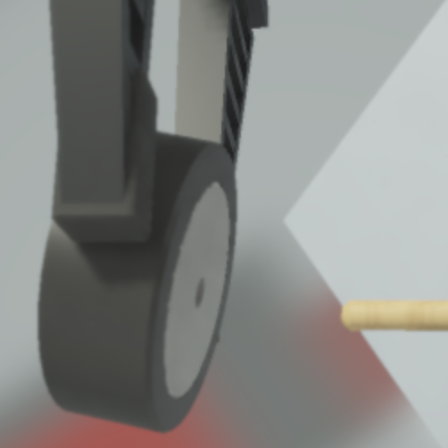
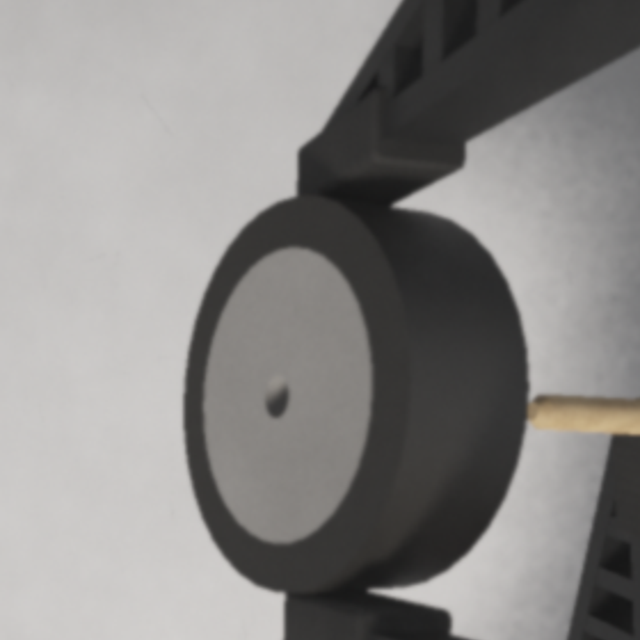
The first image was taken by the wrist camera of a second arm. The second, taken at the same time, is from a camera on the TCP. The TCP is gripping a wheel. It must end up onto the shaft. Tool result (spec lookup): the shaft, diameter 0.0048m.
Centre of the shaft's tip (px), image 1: (342, 315)
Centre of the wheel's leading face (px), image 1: (200, 293)
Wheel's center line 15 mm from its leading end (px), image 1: (112, 274)
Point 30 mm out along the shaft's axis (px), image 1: (157, 314)
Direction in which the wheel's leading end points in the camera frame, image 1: [0.97, 0.22, -0.09]
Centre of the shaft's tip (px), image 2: (532, 411)
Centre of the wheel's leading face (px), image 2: (387, 402)
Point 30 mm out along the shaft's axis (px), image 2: (324, 401)
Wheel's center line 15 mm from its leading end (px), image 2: (287, 397)
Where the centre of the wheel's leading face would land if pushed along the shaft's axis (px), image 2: (549, 410)
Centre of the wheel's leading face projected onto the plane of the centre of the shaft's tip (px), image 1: (342, 293)
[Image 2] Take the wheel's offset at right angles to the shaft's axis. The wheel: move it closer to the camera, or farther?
Farther
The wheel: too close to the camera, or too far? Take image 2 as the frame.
Too close
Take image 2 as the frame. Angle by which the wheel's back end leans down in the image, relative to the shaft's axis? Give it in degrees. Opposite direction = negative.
0
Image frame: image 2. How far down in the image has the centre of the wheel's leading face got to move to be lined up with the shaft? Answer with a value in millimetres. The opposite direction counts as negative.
0.3
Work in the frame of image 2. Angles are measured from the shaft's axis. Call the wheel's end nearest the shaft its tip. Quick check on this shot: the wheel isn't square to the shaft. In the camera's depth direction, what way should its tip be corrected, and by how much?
Toward the camera, 12°
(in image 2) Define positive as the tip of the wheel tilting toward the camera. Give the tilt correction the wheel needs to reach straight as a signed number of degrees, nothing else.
12
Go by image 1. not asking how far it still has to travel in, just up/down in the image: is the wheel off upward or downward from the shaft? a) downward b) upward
b
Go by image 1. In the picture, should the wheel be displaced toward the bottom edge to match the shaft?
Yes
